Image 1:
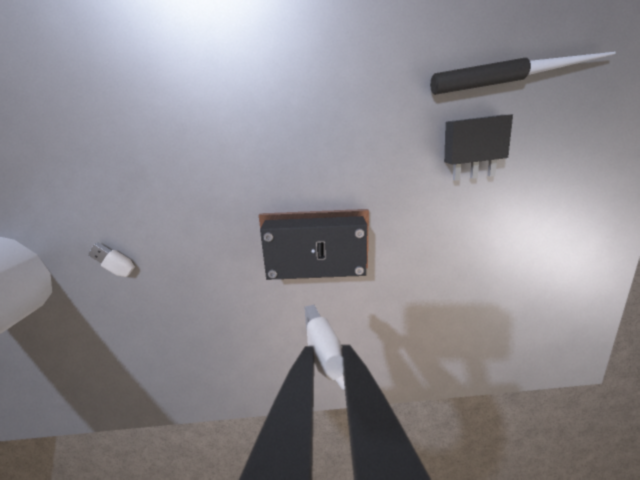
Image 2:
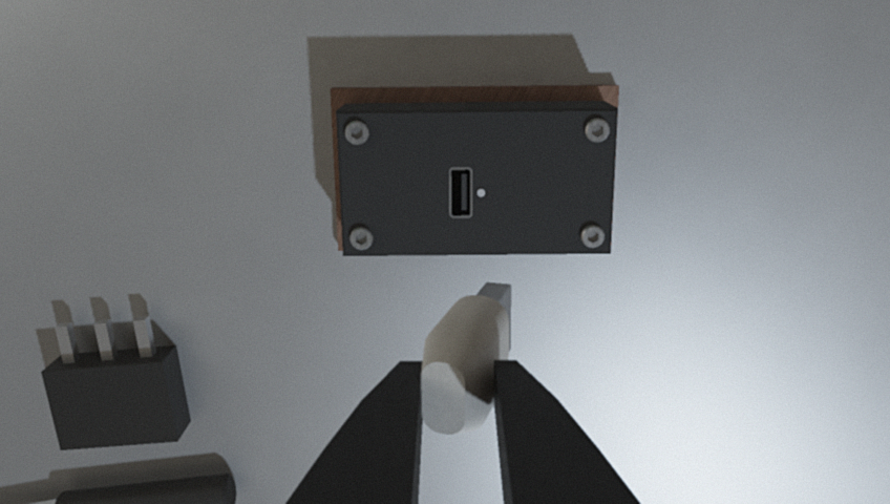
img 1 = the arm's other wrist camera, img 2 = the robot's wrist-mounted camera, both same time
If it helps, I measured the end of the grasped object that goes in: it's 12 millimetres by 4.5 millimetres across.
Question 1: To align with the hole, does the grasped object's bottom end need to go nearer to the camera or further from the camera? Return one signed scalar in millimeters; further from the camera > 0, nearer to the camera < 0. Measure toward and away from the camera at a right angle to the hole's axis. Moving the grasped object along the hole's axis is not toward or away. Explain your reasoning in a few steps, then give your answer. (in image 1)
Tip at [310, 316], hole at [320, 250]
Gap along the axis ≈ 81.3 mm
Pushed straight in, it lands at [313, 245]
Its miss has a component of 5.2 px nearer to the camera
Scale that way ≈ 1.32 px/mm
Offset = 5.2 / 1.32 = 3.9 mm
Answer: 3.9

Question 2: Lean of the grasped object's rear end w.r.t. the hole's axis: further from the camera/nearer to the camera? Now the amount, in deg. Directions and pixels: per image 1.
2° nearer

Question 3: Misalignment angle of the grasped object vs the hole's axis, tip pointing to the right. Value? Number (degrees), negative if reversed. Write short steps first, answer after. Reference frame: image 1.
Tip at [310, 316]
30 mm back along its center line: [333, 365]
If it were straight, that would be at [308, 370]
The difference has a component of 25.4 px to the right
At about 2.89 px/mm, that's 25.4 / 2.89 = 8.8 mm
Its rear end leans asin(8.8 / 30) = 17° that way, so its tip points to the left
Answer: -17

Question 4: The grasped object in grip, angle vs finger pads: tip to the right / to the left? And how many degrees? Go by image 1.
17° left

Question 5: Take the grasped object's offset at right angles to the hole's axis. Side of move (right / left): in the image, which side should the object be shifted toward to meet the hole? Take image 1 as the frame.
Right

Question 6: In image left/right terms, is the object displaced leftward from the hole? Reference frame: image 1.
Yes
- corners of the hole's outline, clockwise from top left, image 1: [316, 242], [324, 242], [324, 258], [317, 258]
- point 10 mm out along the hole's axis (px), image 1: [321, 256]
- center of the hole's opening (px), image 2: [460, 192]
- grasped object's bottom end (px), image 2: [498, 316]
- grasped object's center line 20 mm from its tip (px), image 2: [466, 364]
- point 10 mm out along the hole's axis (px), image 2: [461, 200]
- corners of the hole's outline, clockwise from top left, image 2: [450, 169], [470, 169], [470, 215], [451, 216]
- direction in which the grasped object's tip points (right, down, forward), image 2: [0.30, -0.28, 0.91]
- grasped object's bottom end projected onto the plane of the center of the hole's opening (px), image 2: [480, 208]

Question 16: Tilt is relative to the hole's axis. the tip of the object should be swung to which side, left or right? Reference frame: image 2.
left
